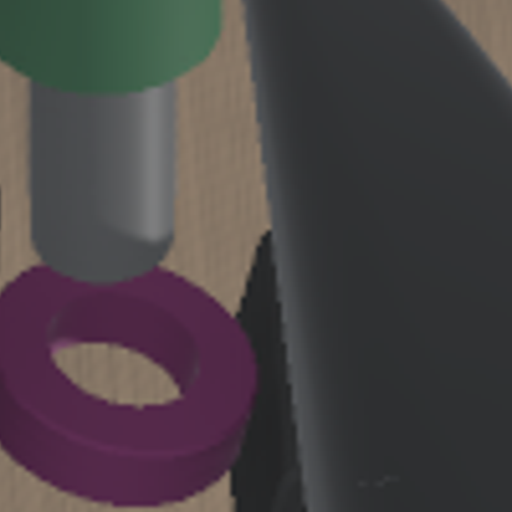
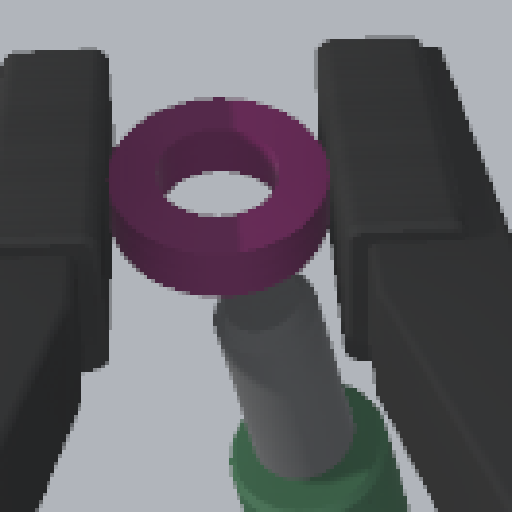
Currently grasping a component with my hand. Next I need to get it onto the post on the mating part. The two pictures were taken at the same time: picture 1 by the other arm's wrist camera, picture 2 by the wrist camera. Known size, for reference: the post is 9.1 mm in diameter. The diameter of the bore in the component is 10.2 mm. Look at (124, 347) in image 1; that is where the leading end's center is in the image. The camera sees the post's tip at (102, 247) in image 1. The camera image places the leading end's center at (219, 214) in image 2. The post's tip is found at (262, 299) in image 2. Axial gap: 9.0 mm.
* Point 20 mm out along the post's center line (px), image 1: (102, 479)
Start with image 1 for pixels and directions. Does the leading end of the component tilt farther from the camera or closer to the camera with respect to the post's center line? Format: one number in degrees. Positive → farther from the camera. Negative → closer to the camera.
1
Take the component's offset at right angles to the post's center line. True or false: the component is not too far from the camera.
False
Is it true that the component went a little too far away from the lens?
Yes
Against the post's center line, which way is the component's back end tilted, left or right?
Left
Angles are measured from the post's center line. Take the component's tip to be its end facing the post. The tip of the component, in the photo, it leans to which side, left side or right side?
right
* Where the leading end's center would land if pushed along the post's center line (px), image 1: (124, 239)
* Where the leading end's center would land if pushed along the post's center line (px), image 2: (245, 295)
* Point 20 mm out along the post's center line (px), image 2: (204, 112)
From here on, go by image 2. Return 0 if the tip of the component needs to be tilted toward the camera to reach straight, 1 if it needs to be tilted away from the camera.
0
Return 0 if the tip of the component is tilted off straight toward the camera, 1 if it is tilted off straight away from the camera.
1
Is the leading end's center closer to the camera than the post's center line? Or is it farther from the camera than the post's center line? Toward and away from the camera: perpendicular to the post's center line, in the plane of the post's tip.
Farther
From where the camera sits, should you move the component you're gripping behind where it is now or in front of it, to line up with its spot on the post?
In front
